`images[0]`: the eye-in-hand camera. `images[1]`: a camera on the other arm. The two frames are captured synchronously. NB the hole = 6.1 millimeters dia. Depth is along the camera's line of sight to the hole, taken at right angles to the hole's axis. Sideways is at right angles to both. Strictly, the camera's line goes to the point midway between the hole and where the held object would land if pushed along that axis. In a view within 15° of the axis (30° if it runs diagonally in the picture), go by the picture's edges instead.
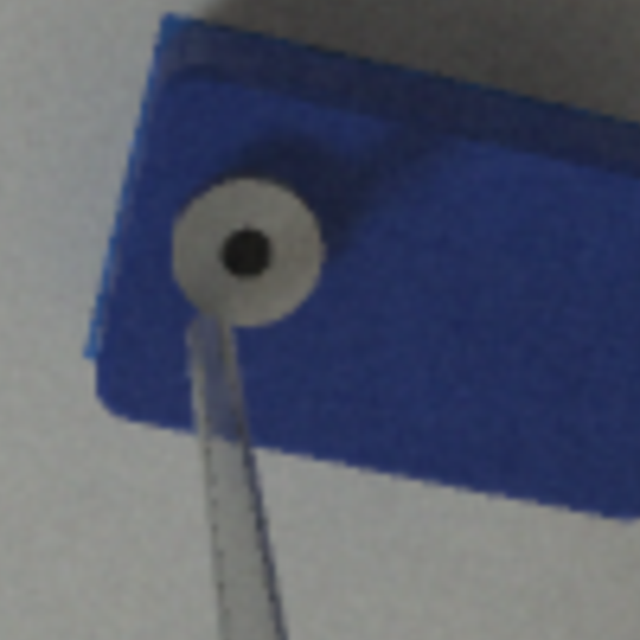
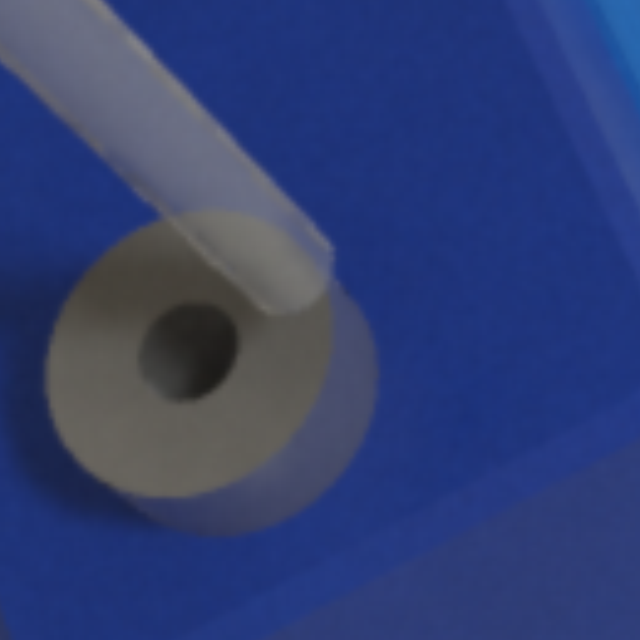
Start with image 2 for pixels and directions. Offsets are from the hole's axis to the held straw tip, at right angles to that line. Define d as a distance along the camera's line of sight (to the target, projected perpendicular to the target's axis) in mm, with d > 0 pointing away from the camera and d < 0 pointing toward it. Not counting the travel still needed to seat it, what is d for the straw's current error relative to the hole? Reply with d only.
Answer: -5.6
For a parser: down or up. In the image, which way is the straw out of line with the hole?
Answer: up
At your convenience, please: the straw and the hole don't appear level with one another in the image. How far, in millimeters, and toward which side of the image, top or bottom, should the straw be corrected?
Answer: Toward the bottom, 7.1 mm
